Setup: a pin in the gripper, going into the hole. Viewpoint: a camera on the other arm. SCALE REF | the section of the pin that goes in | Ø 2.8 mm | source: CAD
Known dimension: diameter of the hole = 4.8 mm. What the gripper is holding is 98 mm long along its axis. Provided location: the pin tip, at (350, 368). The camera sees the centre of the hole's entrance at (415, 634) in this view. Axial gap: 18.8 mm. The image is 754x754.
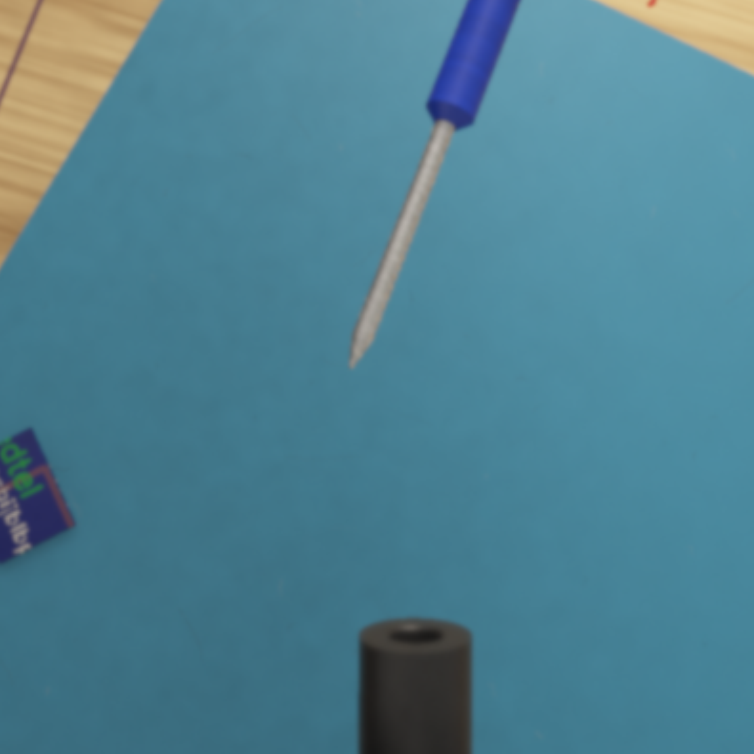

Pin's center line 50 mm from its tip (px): (478, 41)
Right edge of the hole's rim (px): (442, 634)
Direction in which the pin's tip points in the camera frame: [-0.35, 0.89, -0.30]
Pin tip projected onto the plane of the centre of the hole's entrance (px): (349, 514)
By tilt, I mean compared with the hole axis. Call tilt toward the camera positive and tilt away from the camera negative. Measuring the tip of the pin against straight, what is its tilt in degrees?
+18°
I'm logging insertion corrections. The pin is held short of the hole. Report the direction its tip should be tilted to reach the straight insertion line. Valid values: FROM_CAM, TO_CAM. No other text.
FROM_CAM
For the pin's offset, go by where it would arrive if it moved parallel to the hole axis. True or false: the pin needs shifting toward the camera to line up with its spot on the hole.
True
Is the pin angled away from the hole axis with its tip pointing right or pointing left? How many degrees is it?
Left, 21°
